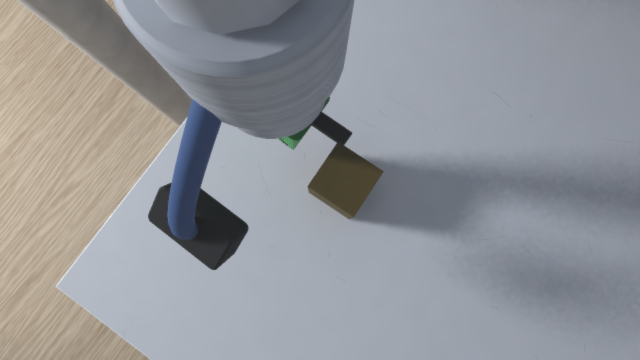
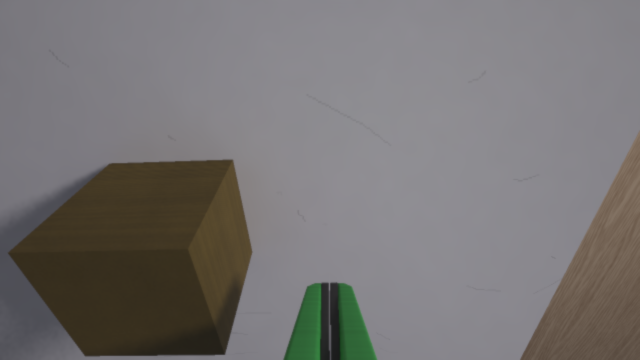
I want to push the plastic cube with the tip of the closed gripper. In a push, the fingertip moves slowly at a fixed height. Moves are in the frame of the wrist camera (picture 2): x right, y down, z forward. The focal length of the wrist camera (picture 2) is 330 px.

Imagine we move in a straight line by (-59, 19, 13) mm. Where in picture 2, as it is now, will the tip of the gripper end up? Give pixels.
(155, 331)

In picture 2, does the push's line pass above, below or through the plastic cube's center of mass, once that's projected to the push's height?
Below it

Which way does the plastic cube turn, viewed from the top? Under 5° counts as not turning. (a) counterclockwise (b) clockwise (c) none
b
